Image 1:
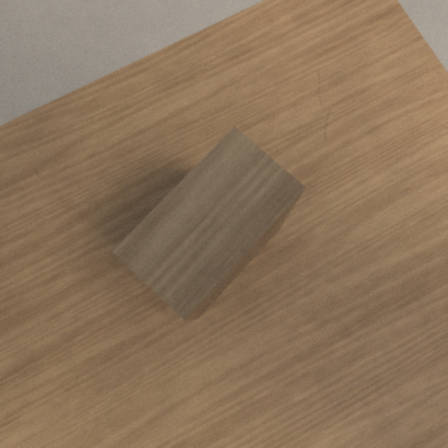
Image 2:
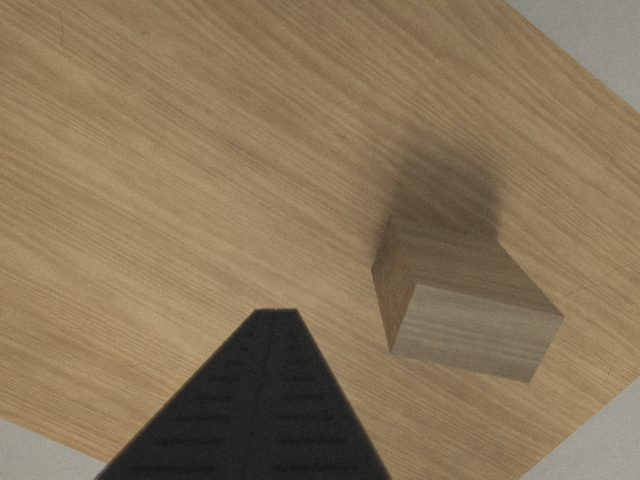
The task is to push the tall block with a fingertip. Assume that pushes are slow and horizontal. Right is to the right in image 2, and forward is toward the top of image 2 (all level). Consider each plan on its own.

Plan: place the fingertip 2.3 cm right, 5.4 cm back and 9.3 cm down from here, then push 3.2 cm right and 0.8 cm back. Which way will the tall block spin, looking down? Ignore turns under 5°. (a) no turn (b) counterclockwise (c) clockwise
b

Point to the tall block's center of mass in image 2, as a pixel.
[451, 289]

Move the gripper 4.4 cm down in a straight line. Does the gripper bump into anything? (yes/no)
no
